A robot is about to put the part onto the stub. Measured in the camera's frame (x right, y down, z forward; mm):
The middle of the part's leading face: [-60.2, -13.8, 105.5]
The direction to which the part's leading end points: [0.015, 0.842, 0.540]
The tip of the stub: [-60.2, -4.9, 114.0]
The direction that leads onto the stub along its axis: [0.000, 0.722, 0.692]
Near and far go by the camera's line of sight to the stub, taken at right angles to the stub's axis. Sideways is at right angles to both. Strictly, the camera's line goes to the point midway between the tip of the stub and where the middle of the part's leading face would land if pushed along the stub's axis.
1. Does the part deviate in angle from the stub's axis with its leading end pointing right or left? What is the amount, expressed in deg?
5.6 degrees left
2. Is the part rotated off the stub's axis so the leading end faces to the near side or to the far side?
near side
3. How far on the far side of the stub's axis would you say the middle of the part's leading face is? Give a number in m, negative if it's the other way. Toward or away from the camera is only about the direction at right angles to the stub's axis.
0.000
